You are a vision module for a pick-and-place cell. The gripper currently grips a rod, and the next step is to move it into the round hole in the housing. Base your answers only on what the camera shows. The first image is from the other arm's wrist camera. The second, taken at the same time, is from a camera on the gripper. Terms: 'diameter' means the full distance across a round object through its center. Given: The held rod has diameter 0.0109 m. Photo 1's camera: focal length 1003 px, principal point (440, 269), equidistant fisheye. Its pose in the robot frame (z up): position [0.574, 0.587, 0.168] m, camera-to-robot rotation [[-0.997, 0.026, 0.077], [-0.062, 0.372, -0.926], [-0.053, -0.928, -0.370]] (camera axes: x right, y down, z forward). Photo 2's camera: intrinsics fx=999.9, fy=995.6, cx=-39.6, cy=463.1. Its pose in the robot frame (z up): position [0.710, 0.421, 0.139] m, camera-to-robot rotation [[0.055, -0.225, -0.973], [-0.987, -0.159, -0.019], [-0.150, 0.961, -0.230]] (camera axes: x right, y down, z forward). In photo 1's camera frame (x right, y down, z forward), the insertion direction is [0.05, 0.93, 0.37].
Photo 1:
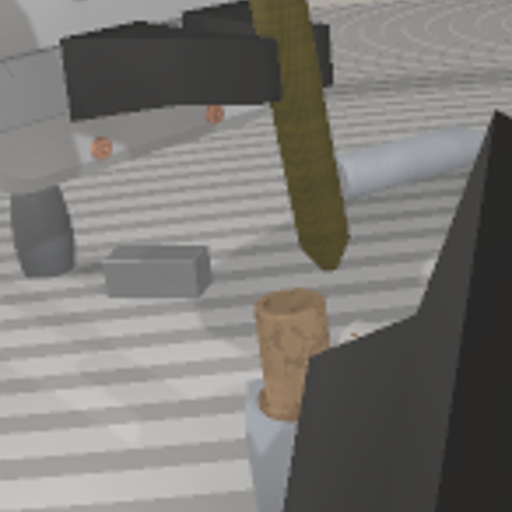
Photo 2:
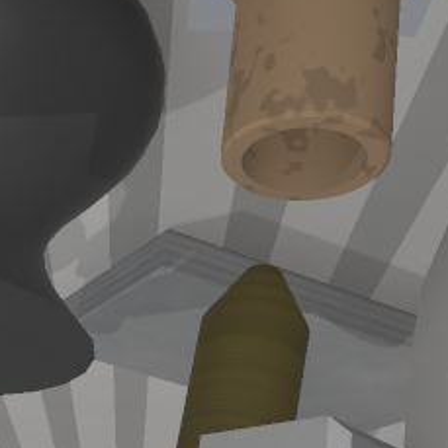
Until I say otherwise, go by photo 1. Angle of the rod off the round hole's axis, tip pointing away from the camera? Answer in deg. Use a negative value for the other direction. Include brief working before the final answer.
If it were straight, the rod would be seen about 69° from end-on
It's seen about 64° from end-on
Its tail end leans 69 - 64 = 5° toward the camera, so its tip points away from the camera
Answer: 5
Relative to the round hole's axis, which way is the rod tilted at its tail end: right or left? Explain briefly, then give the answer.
Tip at (330, 268)
50 mm back along its center line: (286, 41)
If it were straight, that would be at (309, 34)
The difference has a component of 23.6 px left
At about 5.07 px/mm, that's 23.6 / 5.07 = 4.7 mm
Its tail end leans asin(4.7 / 50) = 5° that way, so its tip points right
Answer: left
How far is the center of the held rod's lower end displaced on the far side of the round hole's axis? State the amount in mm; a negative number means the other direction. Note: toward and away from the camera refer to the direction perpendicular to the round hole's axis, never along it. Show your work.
Photo 1: tip at (330, 268), round hole at (289, 301)
Photo 2: tip at (264, 273), round hole at (303, 161)
Let g be the gap along the axis, d the offset away from photo 1's camera, and s the offset to the right in photo 1
s ≈ 9.6 mm
In photo 1 it looks 6.1 mm out along the axis: 0.92 g + 0.39 d - 0.01 s = 6.1
In photo 2 it looks -3.0 mm across the axis (right is positive): 0.99 d - 0.11 s = -3.0
Solving: g = 7.6 mm, d = -2.0 mm
Answer: -2.0
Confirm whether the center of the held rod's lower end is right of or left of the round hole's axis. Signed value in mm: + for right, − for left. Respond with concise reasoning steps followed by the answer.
Tip at (330, 268), round hole at (289, 301)
Gap along the axis ≈ 7.5 mm
Pushed straight in, it lands at (333, 300)
Its miss has a component of 44.1 px right
Scale that way ≈ 4.6 px/mm
Offset = 44.1 / 4.6 = 9.6 mm
Answer: 9.6
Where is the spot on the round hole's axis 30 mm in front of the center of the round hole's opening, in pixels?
(274, 169)
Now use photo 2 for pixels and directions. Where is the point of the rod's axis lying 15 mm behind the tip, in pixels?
(241, 401)
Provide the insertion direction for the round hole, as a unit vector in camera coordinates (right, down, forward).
[0.15, -0.96, 0.23]
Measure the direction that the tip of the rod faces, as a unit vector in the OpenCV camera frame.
[0.24, -0.92, 0.30]
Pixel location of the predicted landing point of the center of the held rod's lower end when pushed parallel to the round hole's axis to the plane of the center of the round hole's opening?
(269, 209)
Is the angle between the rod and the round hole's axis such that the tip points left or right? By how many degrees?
right, 4°
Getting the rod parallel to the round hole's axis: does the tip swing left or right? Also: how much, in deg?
left, 4°
